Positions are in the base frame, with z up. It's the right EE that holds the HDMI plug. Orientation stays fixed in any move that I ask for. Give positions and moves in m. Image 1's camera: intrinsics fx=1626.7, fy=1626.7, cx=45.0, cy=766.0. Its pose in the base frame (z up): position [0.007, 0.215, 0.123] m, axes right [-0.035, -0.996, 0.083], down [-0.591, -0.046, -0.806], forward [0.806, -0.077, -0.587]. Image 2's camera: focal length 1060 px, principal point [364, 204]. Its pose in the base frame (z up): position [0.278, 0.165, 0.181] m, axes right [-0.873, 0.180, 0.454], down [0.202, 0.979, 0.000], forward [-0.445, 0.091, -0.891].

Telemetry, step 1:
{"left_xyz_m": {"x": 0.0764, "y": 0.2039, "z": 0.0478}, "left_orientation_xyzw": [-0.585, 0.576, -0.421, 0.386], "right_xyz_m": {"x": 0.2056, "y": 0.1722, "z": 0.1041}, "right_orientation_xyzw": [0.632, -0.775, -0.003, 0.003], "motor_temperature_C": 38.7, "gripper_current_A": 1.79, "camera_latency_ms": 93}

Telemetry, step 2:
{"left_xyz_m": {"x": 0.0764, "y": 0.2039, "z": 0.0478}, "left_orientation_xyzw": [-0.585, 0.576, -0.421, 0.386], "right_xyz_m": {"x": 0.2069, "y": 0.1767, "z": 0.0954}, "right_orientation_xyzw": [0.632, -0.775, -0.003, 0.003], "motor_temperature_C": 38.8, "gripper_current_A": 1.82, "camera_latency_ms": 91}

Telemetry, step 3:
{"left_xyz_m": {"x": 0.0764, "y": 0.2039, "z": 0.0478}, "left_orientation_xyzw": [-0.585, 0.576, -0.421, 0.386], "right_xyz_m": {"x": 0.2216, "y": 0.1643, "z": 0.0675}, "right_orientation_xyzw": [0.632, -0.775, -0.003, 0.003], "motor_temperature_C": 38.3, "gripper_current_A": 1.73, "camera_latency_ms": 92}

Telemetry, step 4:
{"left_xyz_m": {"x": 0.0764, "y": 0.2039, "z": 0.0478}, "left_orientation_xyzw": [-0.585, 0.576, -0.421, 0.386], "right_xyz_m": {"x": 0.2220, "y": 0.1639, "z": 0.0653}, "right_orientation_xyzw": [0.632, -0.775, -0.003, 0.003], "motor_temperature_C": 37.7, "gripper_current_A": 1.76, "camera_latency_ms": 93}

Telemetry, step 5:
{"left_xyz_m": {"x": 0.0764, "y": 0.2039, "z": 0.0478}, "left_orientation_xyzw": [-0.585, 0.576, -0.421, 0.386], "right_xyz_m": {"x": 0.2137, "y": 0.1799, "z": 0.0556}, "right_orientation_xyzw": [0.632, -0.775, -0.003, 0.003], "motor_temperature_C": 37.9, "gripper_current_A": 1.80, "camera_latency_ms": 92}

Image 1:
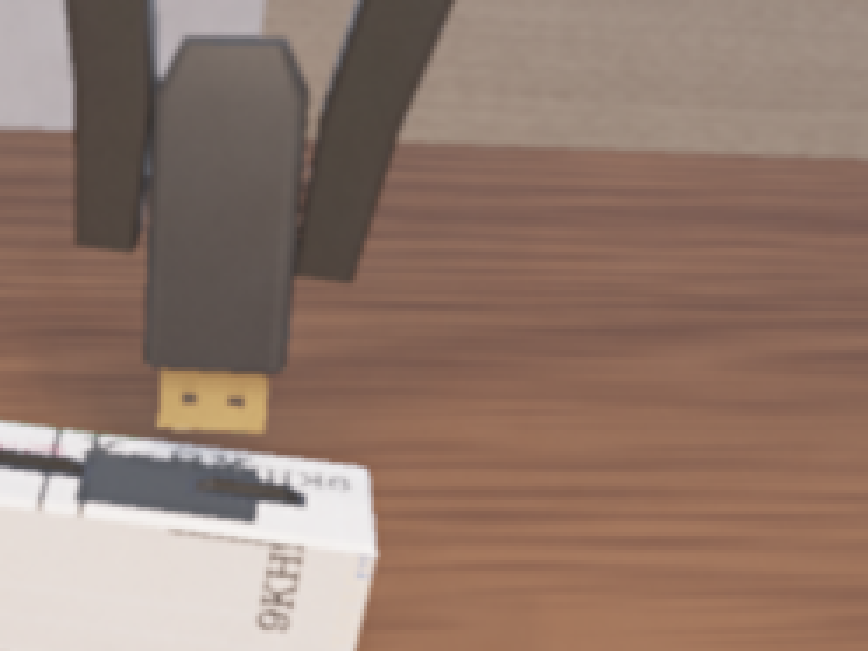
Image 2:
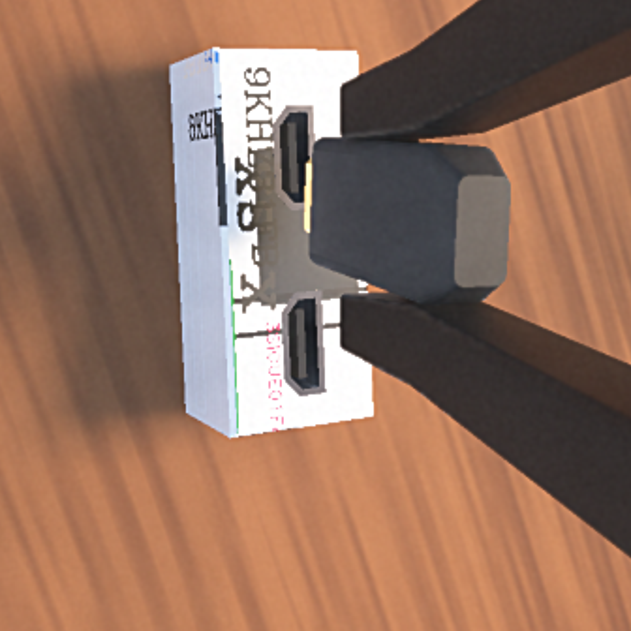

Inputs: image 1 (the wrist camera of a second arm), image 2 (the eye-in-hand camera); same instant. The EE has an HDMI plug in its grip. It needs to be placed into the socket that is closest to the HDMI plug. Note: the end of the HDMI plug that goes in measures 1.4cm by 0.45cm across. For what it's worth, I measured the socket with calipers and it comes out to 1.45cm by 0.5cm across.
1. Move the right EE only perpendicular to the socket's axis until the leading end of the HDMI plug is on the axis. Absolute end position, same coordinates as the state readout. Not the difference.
{"x": 0.2125, "y": 0.1738, "z": 0.0556}
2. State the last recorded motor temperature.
37.9 C
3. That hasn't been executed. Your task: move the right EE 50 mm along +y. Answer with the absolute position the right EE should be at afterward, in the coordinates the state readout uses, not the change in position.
{"x": 0.2137, "y": 0.2299, "z": 0.0556}
